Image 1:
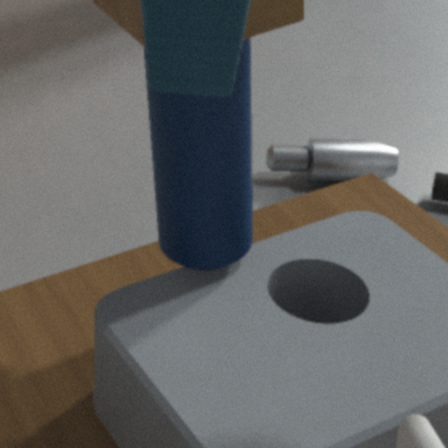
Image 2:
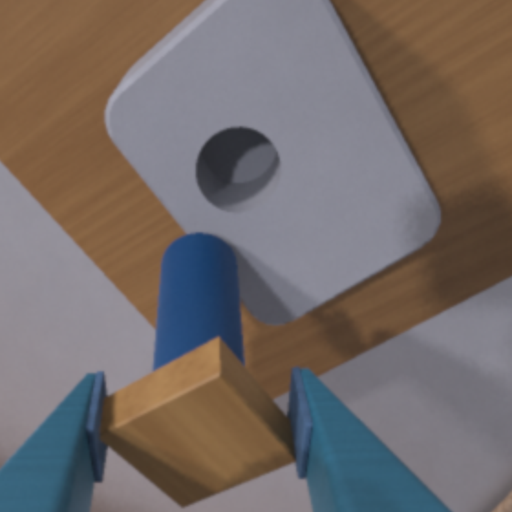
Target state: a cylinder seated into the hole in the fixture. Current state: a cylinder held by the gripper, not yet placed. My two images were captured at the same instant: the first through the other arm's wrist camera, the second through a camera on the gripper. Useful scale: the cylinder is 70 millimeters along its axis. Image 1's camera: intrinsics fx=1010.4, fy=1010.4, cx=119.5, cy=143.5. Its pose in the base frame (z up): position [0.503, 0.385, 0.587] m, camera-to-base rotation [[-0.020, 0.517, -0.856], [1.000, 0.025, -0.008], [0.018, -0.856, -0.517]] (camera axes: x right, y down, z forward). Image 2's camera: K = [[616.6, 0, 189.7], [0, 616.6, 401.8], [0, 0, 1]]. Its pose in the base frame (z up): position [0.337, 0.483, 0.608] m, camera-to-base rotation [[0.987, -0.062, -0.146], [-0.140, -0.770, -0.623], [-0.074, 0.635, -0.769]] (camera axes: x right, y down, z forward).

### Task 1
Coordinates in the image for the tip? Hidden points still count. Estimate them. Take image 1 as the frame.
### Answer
(205, 245)
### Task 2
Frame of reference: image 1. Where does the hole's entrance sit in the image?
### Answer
(318, 289)
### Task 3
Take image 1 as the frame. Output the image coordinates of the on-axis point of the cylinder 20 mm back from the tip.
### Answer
(202, 174)
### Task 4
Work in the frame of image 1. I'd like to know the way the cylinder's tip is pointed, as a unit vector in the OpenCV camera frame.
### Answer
[0.08, 0.83, 0.56]
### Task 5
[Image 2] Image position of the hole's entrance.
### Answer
(237, 171)
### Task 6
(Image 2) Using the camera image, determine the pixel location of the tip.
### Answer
(199, 263)
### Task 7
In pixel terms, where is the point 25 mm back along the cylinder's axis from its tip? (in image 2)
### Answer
(199, 315)
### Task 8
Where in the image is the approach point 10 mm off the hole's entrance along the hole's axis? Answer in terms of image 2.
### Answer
(237, 185)
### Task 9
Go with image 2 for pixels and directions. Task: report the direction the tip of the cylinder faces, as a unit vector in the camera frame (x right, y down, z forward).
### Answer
[0.01, -0.70, 0.71]
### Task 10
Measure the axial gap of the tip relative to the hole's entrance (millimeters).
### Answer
1.5
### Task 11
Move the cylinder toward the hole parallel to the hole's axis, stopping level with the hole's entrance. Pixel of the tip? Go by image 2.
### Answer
(199, 260)
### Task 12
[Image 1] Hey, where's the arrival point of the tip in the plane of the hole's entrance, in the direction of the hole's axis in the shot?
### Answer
(205, 250)
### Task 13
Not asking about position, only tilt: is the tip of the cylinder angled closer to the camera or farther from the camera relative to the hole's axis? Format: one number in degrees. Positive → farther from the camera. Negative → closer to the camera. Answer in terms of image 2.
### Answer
-5.0
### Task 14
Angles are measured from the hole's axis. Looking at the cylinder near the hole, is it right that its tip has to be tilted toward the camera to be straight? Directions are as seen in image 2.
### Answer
No
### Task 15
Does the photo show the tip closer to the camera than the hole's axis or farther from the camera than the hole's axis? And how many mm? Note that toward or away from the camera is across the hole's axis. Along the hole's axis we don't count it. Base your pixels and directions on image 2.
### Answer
26.2 mm farther
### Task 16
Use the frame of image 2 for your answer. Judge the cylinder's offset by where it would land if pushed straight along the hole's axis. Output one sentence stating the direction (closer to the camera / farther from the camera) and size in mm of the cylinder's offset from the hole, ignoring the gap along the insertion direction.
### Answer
The cylinder is 26.2 mm farther from the camera.
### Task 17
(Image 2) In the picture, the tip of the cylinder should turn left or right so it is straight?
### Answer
right
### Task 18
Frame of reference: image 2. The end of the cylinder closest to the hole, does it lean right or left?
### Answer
It leans left.
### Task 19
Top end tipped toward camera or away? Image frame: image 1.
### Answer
toward
